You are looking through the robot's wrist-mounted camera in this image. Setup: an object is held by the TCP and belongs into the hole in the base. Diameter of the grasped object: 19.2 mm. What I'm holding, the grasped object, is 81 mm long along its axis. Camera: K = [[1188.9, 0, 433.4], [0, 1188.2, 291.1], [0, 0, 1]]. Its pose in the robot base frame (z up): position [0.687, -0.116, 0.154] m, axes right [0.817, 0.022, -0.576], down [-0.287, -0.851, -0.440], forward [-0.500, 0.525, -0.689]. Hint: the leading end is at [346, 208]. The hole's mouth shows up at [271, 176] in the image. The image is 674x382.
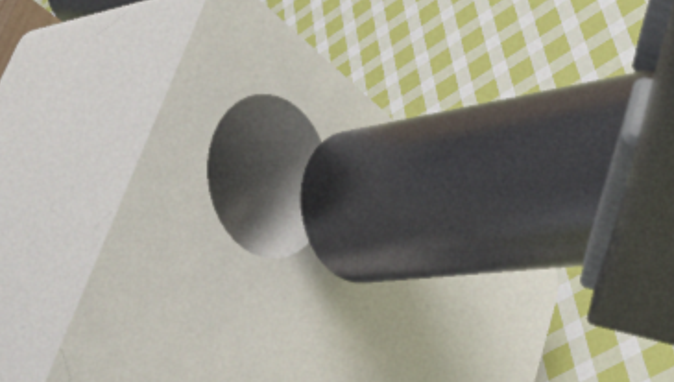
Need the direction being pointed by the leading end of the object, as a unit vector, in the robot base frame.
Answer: [-0.95, 0.29, -0.05]
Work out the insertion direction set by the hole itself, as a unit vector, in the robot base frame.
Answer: [-0.95, 0.31, 0.00]
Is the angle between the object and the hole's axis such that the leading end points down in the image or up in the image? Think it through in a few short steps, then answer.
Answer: Leading end at [346, 208]
30 mm back along its center line: [536, 182]
If it were straight, that would be at [543, 194]
The difference has a component of 13.0 px up in the image
At about 9.13 px/mm, that's 13.0 / 9.13 = 1.4 mm
Its tail end leans asin(1.4 / 30) = 3° that way, so its leading end points down in the image
Final answer: down
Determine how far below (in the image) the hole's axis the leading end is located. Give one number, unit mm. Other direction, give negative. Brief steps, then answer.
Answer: Leading end at [346, 208], hole at [271, 176]
Gap along the axis ≈ 2.1 mm
Pushed straight in, it lands at [334, 209]
Its miss has a component of 38.4 px down in the image
Scale that way ≈ 8.1 px/mm
Offset = 38.4 / 8.1 = 4.7 mm
Final answer: 4.7
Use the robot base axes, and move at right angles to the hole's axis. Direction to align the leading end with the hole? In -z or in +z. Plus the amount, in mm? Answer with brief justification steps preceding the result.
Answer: Move down in the image ≈ -4.7 mm, along [-0.26, -0.79, -0.55]
Move away from the camera ≈ -10.3 mm, along [0.17, 0.52, -0.84]
z: -4.7 × -0.55 + -10.3 × -0.84 = 11.2 mm
Final answer: 11.2 mm +z
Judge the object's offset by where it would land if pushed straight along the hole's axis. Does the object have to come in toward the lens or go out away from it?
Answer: in
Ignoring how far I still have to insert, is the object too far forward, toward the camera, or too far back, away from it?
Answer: It's too far back.
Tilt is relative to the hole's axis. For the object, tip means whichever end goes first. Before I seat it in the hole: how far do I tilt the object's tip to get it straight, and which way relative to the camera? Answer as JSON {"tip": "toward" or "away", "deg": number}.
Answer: {"tip": "toward", "deg": 2}
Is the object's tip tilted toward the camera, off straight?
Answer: No.
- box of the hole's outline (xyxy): [207, 93, 329, 258]
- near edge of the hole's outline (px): [207, 180]
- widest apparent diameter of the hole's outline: 165 px
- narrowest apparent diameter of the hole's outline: 121 px
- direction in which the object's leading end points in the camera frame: [-0.74, 0.05, 0.67]
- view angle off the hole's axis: 43°
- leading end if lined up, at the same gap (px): [283, 175]
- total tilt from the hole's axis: 3°
